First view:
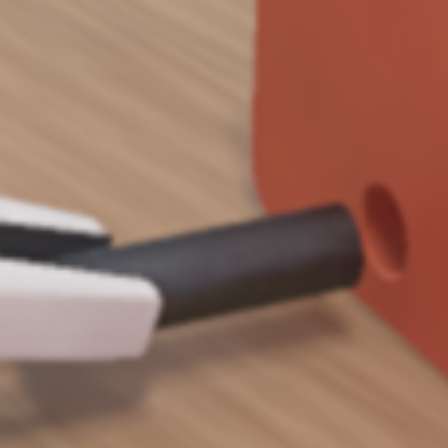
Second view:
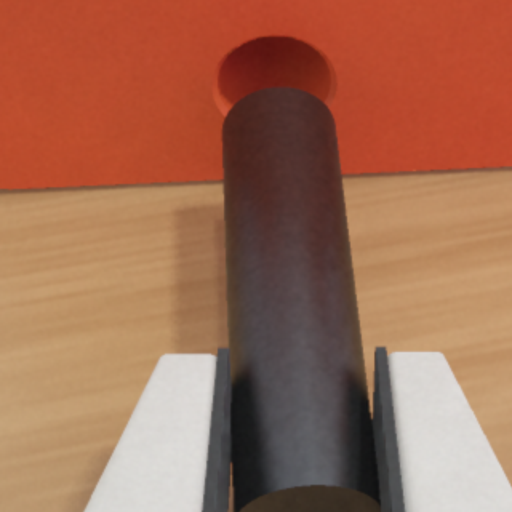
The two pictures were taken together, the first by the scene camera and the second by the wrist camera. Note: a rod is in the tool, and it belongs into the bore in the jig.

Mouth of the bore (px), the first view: [383, 230]
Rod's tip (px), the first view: [343, 245]
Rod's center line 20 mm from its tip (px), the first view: [226, 269]
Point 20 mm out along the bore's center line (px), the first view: [267, 255]
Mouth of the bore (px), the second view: [274, 87]
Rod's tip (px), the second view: [279, 132]
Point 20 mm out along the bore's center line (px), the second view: [284, 206]
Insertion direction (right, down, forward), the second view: [-0.08, -0.80, 0.59]
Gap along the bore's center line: 7.0 mm
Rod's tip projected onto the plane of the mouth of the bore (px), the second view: [276, 93]
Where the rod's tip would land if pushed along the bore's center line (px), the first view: [383, 236]

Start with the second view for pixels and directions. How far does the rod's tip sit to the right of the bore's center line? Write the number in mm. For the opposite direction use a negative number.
0.1

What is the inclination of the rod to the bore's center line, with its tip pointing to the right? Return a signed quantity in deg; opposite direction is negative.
0

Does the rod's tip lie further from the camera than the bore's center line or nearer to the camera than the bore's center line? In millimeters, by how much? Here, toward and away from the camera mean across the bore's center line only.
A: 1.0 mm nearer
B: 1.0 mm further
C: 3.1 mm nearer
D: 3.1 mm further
B

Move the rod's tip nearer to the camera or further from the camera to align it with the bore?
Nearer
